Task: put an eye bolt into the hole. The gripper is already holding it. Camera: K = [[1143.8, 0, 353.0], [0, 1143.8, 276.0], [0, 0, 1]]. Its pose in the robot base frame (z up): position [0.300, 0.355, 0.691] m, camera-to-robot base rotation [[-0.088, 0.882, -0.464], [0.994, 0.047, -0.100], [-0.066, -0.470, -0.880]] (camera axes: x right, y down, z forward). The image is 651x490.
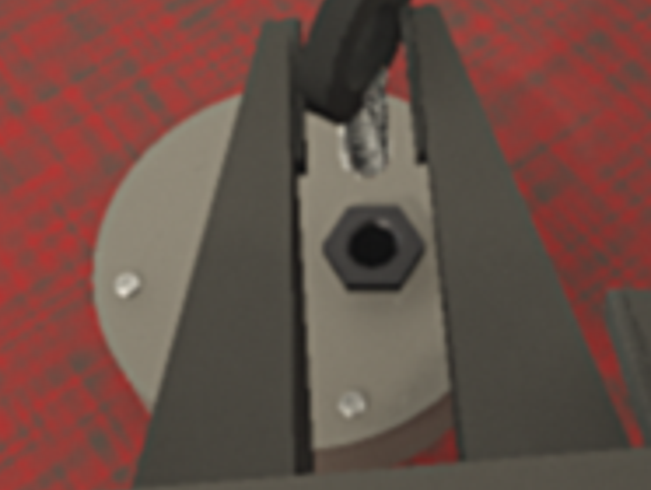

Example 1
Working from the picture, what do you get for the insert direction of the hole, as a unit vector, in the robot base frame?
[0.00, 0.00, -1.00]
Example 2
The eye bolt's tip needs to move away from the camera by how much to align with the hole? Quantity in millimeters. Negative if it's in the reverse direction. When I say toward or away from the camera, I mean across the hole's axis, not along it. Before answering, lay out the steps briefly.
Lower end at (366, 157), hole at (373, 243)
Gap along the axis ≈ 23.6 mm
Pushed straight in, it lands at (371, 216)
Its miss has a component of 26.7 px further from the camera
Scale that way ≈ 3.88 px/mm
Offset = 26.7 / 3.88 = 6.9 mm
Answer: -6.9
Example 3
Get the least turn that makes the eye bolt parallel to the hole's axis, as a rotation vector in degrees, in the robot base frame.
[1, -2, 0]
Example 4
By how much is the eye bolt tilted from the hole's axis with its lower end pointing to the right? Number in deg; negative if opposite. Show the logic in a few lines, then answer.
Lower end at (366, 157)
30 mm back along its center line: (359, 71)
If it were straight, that would be at (356, 65)
The difference has a component of 2.2 px to the right
At about 5.49 px/mm, that's 2.2 / 5.49 = 0.4 mm
Its top leans asin(0.4 / 30) = 1° that way, so its lower end points to the left
Answer: -1
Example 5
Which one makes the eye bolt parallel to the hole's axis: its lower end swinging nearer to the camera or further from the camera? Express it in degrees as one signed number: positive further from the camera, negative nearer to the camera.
-3
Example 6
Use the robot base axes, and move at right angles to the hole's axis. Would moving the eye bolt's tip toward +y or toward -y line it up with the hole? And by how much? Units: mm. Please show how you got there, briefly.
Move to the right ≈ -0.4 mm, along [-0.17, 0.99, 0.00]
Move further from the camera ≈ -6.9 mm, along [-0.99, -0.17, 0.00]
y: -0.4 × 0.99 + -6.9 × -0.17 = 0.8 mm
Answer: 0.8 mm +y
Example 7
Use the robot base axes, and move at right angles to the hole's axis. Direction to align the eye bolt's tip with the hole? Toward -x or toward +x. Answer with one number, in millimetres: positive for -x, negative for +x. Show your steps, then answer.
Move to the right ≈ -0.4 mm, along [-0.17, 0.99, 0.00]
Move further from the camera ≈ -6.9 mm, along [-0.99, -0.17, 0.00]
x: -0.4 × -0.17 + -6.9 × -0.99 = 6.9 mm
Answer: -6.9
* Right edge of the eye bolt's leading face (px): (389, 155)
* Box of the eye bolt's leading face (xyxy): [342, 138, 389, 177]
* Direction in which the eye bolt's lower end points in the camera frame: [0.05, 0.43, 0.90]
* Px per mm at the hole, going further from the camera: 3.9
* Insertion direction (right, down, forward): [0.07, 0.47, 0.88]
